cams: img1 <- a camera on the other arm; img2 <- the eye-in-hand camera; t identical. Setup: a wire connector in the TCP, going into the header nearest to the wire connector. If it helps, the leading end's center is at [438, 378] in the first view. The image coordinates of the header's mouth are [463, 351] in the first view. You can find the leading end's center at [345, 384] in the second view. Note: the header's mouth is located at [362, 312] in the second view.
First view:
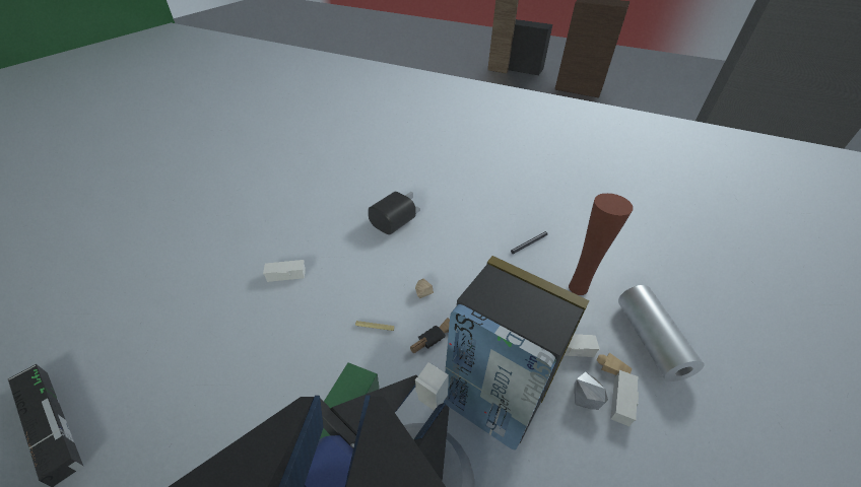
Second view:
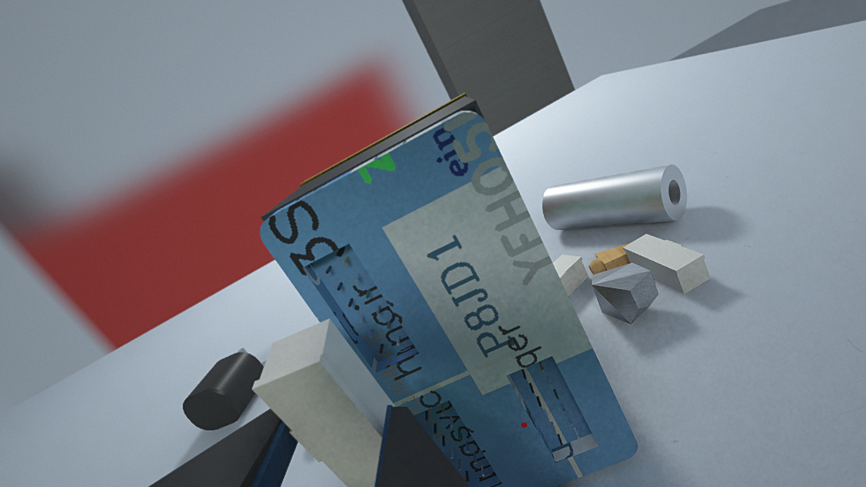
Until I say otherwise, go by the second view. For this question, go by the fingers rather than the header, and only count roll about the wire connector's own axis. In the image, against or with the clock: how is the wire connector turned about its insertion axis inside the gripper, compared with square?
against the clock

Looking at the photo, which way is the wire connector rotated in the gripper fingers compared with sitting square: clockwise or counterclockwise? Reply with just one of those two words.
counterclockwise

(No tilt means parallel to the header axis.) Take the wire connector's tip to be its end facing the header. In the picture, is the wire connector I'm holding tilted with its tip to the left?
Yes

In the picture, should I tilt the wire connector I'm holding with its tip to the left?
No

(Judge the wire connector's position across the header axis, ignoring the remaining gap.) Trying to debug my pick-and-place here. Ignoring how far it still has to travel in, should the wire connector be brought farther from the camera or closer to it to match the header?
Closer

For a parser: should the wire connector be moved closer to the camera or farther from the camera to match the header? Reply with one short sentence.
It should be moved closer to the camera.

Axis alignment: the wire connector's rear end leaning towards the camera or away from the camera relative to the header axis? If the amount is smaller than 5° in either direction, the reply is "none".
Away

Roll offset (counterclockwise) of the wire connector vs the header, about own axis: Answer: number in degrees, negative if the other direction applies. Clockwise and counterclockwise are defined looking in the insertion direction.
-3

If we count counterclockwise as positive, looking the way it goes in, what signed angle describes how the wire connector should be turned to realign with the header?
3°
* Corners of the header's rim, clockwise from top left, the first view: [456, 328], [476, 340], [470, 372], [452, 361]
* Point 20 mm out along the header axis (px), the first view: [447, 374]
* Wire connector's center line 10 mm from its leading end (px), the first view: [430, 391]
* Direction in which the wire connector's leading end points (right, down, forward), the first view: [0.56, -0.67, 0.49]
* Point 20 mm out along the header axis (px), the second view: [350, 352]
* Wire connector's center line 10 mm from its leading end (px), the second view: [341, 419]
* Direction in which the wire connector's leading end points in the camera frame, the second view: [-0.09, -0.47, 0.88]
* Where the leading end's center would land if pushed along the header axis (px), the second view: [360, 333]
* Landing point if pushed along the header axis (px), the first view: [457, 353]

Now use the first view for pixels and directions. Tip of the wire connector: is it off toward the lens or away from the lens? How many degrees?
Toward the lens, 9°

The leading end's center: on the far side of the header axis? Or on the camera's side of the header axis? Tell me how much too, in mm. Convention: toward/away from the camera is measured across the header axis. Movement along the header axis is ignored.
Far side, 6.6 mm

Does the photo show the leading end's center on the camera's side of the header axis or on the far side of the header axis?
Far side
